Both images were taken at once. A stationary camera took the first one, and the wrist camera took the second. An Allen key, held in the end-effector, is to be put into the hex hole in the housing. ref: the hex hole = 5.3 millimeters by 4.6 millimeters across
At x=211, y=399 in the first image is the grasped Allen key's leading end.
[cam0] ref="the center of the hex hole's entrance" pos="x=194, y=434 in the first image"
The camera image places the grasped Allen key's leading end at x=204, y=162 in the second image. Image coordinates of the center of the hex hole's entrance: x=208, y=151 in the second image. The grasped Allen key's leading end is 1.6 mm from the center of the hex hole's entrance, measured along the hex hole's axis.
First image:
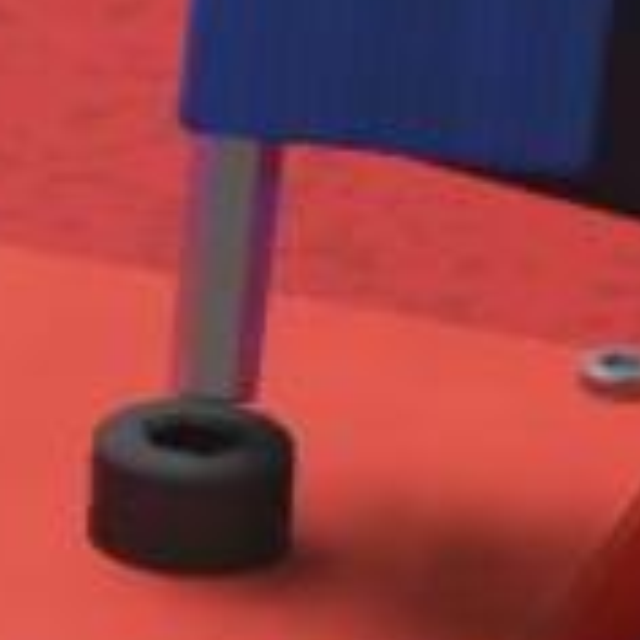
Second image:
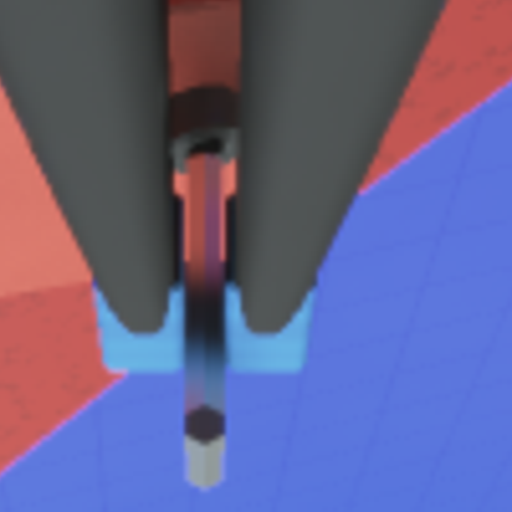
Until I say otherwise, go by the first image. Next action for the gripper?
Tilt the Allen key's tail end 2° left and 16° closer to the camera, pivoting on its tip. Roll it 12° clockwise, as seen from its tail end. Move the Allen key 0.7 mm left and 0.8 mm closer to the camera. Then push it straight in.
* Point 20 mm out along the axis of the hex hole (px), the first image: x=218, y=55
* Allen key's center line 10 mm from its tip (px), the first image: x=231, y=202
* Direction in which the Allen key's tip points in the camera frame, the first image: [-0.10, 0.95, 0.31]
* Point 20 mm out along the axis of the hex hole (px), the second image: x=258, y=302
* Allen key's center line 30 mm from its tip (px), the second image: x=204, y=404
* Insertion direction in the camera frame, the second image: [-0.28, -0.94, 0.22]
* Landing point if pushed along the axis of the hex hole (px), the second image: x=200, y=150
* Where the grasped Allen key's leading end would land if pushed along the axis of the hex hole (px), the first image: x=209, y=428
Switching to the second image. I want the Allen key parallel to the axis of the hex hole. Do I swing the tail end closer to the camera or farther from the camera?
Farther
